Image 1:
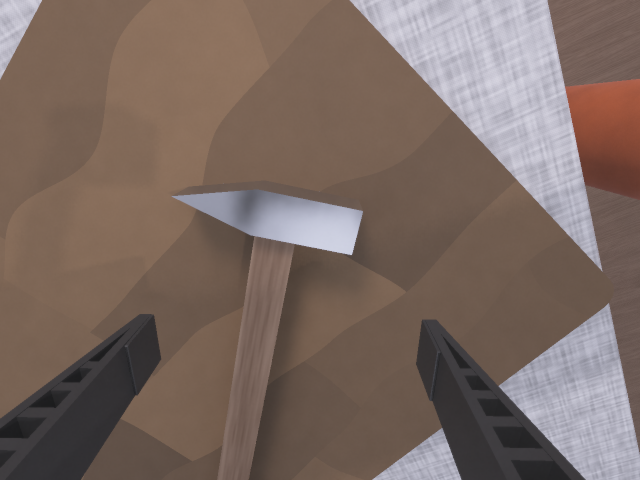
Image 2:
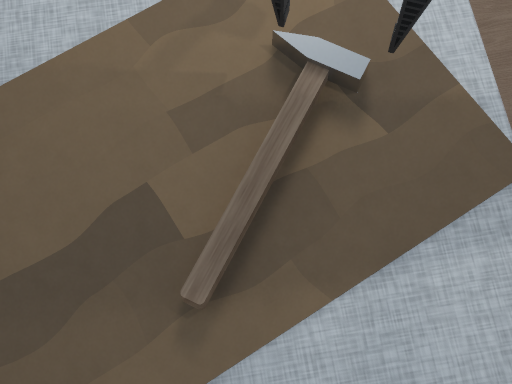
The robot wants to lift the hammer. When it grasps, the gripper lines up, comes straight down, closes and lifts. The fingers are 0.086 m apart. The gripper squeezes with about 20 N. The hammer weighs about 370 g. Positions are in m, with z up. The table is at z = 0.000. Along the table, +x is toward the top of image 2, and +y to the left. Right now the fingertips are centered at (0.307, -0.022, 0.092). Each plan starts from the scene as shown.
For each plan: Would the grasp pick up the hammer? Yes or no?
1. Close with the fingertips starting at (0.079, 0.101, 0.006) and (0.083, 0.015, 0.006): No
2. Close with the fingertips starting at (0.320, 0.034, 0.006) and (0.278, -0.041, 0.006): Yes
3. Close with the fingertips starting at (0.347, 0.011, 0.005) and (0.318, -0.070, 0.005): No
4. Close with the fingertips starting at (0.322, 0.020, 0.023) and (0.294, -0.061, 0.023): No
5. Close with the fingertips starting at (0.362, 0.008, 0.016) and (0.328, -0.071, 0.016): No
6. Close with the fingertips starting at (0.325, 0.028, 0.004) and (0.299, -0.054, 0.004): Yes
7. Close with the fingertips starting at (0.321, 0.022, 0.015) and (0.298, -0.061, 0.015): Yes
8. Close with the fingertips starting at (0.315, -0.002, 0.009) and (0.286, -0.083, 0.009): No
